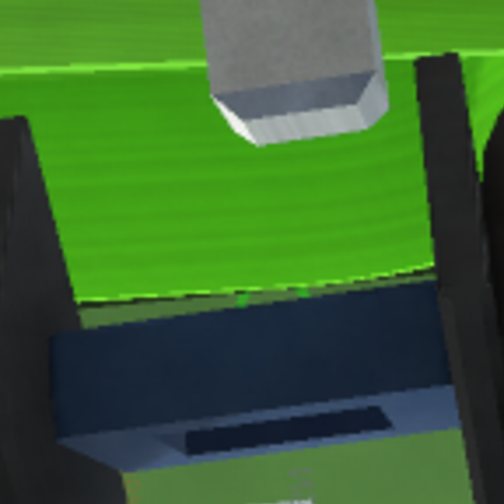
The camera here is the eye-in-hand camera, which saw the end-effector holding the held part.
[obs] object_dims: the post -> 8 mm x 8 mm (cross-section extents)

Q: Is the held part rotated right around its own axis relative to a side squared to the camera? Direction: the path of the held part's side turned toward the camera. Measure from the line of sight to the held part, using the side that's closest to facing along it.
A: no

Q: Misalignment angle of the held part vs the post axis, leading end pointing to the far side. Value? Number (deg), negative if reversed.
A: 0

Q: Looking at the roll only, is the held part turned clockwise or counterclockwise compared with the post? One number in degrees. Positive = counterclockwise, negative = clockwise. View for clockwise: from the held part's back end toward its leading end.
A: 0

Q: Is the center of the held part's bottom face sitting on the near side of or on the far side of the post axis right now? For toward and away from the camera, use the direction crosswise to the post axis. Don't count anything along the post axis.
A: near side

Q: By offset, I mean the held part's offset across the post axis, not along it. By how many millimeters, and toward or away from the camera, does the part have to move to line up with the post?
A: 5.6 mm away from the camera.
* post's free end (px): (305, 125)
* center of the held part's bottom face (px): (266, 332)
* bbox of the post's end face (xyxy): [241, 104, 367, 145]
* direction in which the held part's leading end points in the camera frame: [-0.12, -0.93, 0.34]
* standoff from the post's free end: 10.7 mm
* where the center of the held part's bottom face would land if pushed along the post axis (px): (239, 105)
